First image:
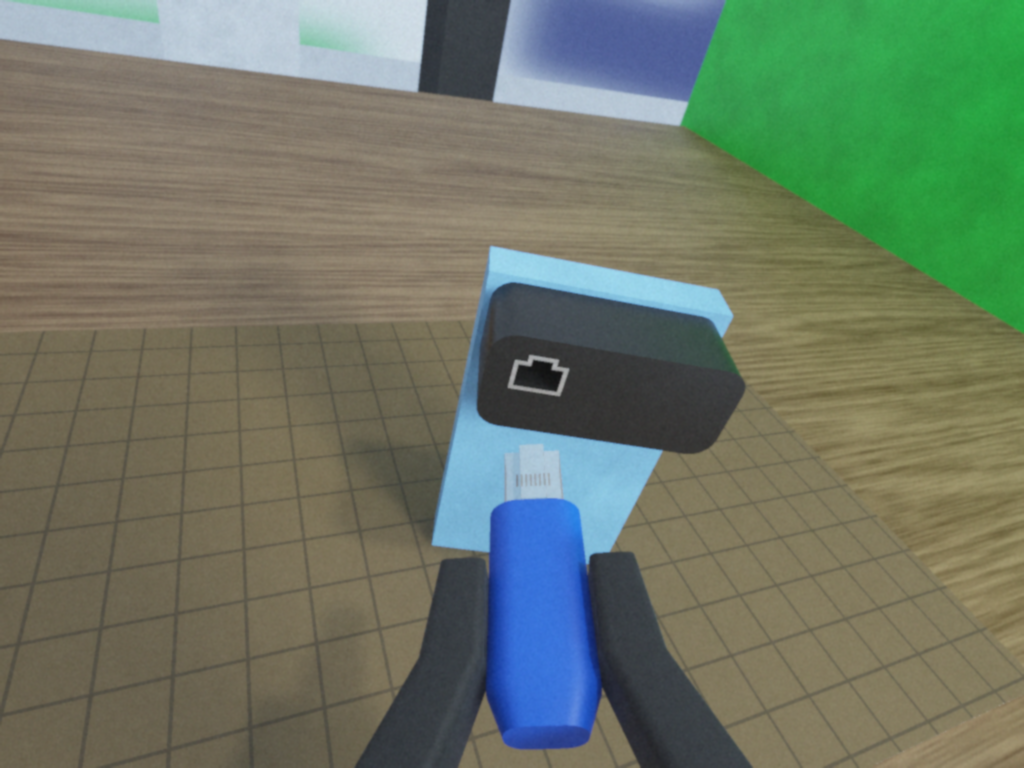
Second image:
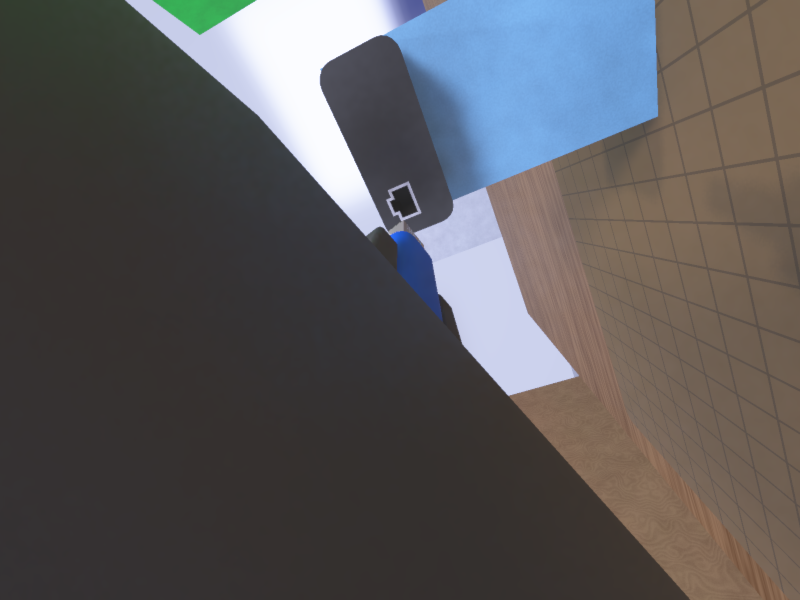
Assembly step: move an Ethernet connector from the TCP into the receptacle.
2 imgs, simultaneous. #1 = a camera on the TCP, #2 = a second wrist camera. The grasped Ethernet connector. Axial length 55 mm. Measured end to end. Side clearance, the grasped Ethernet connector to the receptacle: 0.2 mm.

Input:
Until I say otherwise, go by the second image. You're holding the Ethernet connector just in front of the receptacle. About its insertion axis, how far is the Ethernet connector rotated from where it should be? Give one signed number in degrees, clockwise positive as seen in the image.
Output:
-15°

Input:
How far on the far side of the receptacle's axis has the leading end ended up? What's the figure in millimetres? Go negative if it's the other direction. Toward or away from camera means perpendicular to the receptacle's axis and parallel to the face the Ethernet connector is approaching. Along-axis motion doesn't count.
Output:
3
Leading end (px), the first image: (532, 461)
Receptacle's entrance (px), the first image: (538, 378)
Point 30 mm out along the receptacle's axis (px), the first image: (544, 461)
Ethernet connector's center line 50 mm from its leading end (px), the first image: (544, 702)
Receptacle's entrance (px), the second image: (404, 201)
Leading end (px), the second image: (406, 237)
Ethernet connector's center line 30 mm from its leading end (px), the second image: (407, 279)
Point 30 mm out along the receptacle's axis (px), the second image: (405, 227)
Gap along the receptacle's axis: 32 mm
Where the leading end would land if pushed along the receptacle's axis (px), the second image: (405, 209)
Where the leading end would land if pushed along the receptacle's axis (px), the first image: (527, 373)

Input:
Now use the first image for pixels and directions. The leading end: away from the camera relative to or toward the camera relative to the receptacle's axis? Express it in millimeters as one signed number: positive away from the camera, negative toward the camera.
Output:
-2

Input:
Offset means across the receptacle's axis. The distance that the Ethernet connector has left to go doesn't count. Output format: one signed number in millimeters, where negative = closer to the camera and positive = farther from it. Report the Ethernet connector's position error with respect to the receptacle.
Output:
-2
